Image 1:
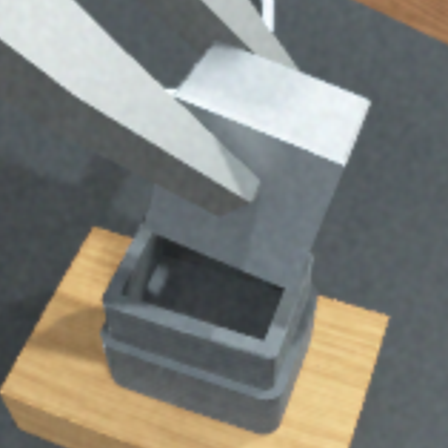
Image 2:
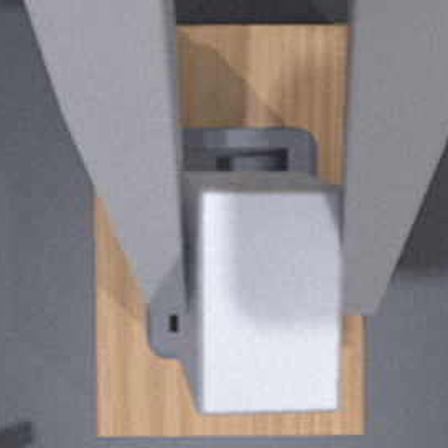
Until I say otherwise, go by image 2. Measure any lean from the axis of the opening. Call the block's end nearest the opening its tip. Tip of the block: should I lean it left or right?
Right.
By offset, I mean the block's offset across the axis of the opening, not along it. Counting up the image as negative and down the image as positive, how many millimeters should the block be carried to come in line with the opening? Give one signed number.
-4.5 mm
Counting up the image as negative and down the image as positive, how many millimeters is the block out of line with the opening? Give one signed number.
+4.5 mm
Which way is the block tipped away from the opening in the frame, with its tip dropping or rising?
rising
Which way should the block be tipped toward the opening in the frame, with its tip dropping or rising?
dropping
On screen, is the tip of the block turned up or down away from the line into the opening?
up
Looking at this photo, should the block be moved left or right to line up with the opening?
It should be moved left.
